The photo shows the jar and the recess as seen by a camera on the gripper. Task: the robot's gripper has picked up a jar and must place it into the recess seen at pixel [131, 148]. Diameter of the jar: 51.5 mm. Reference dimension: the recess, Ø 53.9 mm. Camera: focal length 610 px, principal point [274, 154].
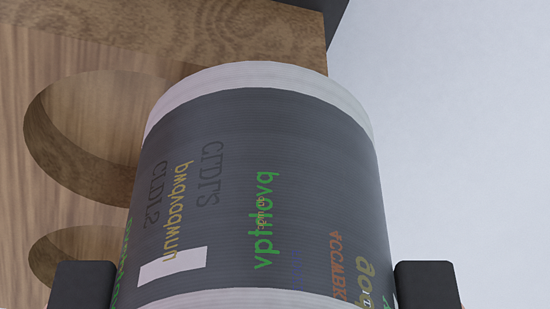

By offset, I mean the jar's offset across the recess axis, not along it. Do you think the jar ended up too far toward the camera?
Yes
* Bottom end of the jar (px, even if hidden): [259, 141]
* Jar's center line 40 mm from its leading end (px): [255, 300]
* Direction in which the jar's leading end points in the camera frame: [0.00, -0.75, 0.66]
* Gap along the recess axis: 10.9 mm
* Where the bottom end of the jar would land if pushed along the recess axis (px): [260, 108]
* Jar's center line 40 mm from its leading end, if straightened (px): [256, 300]
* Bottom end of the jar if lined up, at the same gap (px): [124, 181]
